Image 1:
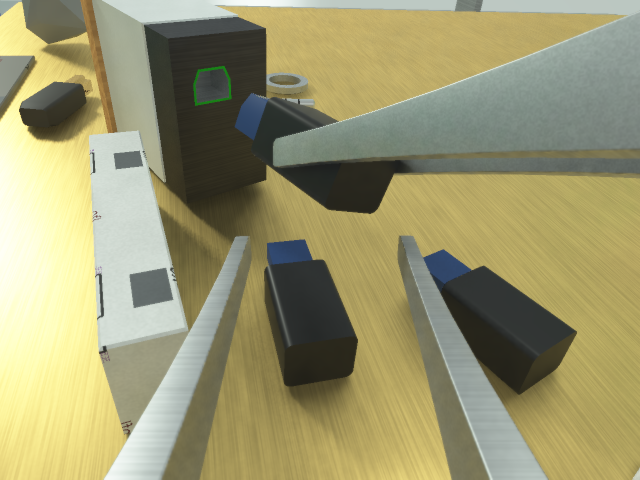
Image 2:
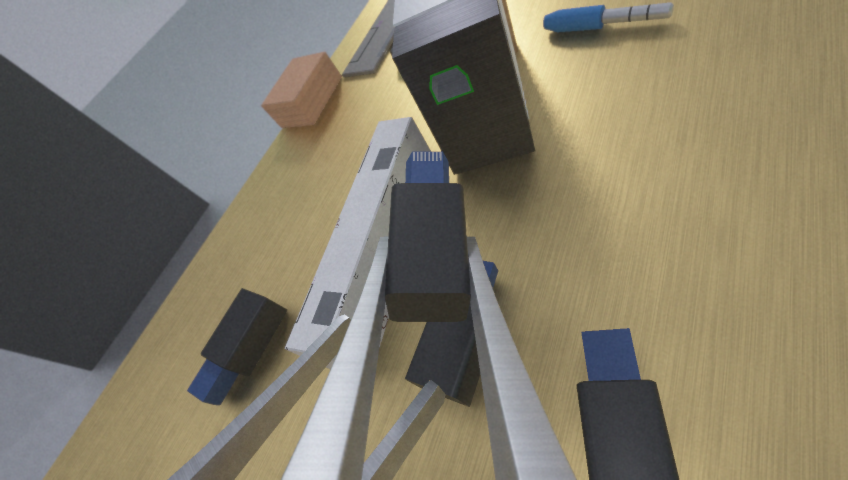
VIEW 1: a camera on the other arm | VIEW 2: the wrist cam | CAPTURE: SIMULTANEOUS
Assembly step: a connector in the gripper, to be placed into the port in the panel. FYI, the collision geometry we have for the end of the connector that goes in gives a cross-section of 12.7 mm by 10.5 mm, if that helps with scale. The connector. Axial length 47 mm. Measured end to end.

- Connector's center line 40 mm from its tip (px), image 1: [345, 169]
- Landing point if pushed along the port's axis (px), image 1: [193, 73]
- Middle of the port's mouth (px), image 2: [449, 84]
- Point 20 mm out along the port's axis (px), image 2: [451, 121]
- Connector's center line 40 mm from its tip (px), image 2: [427, 282]

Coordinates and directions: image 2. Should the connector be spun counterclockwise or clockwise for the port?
Counterclockwise

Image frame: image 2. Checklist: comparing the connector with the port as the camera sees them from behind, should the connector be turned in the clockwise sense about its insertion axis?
No
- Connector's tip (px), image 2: [427, 163]

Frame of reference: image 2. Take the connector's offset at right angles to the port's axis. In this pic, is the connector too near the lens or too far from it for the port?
Too near

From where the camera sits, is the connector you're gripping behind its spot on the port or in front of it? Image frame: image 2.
In front
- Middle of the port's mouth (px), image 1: [212, 85]
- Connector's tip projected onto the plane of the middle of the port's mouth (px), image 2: [426, 79]
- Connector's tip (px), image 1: [257, 113]
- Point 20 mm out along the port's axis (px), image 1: [240, 103]
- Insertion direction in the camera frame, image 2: [0.00, -0.83, 0.56]
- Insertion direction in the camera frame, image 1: [-0.61, -0.50, 0.62]

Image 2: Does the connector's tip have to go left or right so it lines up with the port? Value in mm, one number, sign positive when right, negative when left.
+8.1

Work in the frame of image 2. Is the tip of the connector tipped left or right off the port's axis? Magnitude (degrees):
0°
